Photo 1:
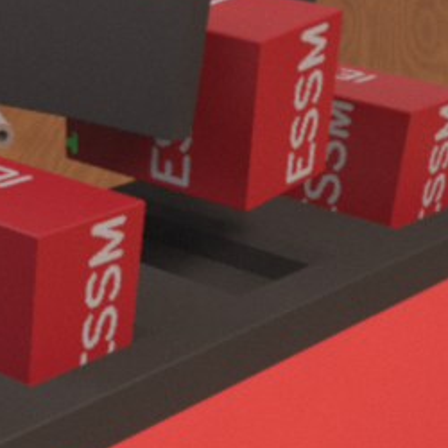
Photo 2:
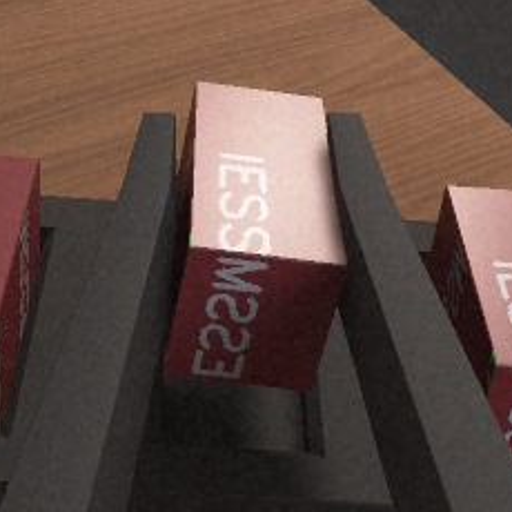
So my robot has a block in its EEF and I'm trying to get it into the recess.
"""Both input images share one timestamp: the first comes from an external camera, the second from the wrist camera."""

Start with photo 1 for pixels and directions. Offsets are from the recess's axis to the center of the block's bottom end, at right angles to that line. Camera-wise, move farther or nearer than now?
Nearer
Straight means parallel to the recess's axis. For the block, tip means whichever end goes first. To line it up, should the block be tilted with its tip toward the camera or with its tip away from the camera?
Tilt it 4° with its tip toward the camera.
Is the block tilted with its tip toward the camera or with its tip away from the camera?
It's tilted 4° with its tip away from the camera.
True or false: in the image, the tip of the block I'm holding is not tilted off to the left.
True
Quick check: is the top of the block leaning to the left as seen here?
Yes.
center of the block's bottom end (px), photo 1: (192,165)
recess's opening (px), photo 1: (184,241)
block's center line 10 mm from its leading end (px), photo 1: (196,106)
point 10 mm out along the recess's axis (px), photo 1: (190,183)
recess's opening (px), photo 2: (235,333)
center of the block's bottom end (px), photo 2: (235,283)
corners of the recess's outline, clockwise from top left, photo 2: (173,243), (296,251), (311,444), (159,435)
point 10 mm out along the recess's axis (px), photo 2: (240,292)
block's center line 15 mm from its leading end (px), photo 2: (251,217)
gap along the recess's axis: 12.7 mm
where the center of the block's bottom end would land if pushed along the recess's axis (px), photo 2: (228,337)
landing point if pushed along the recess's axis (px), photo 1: (184,239)
